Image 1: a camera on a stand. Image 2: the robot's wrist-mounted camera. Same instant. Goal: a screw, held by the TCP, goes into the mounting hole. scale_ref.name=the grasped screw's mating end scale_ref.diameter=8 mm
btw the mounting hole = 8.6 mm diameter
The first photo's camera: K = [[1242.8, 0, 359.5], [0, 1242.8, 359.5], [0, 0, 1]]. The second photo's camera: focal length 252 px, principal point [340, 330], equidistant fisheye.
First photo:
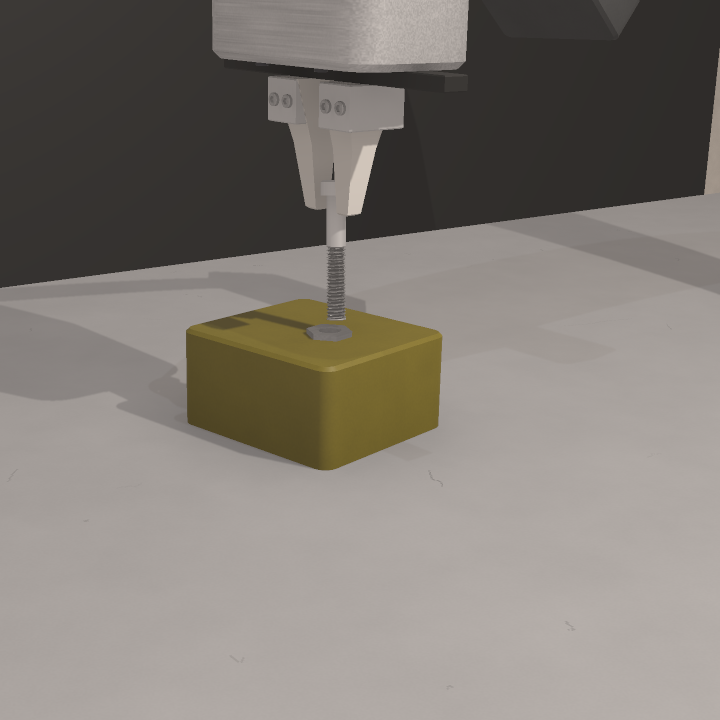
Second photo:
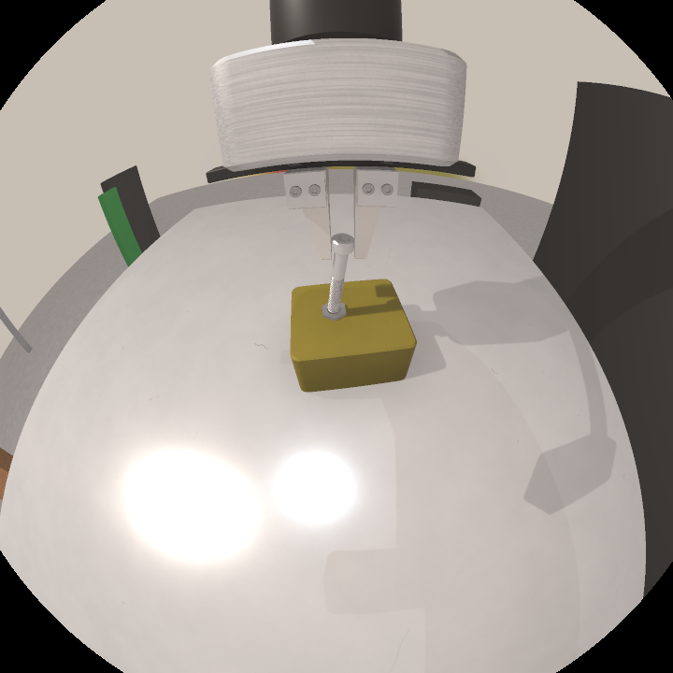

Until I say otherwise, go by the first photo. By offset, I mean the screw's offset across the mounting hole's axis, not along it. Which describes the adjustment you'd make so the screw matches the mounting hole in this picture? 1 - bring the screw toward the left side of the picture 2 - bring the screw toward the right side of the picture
1
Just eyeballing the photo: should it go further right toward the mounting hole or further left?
It should go further left.
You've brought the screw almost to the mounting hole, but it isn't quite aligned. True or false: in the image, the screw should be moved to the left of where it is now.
True
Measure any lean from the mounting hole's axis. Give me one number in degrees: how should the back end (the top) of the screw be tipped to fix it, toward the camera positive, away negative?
+9.6°
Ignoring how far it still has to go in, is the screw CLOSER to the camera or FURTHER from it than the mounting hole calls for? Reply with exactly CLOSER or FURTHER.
FURTHER
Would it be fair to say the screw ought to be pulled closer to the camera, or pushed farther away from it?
pulled
